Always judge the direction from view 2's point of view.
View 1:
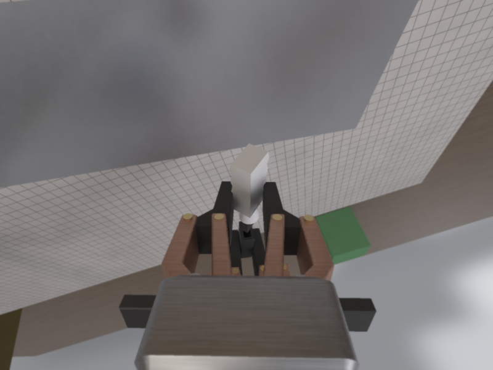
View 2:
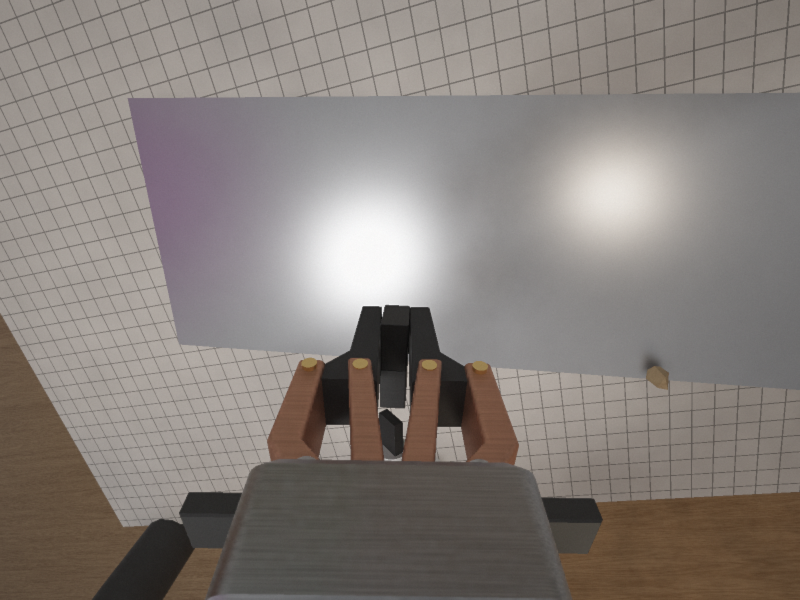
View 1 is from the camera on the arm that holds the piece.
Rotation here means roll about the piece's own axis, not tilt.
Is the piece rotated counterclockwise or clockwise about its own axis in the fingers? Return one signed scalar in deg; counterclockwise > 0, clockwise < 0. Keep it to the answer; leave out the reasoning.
30.6
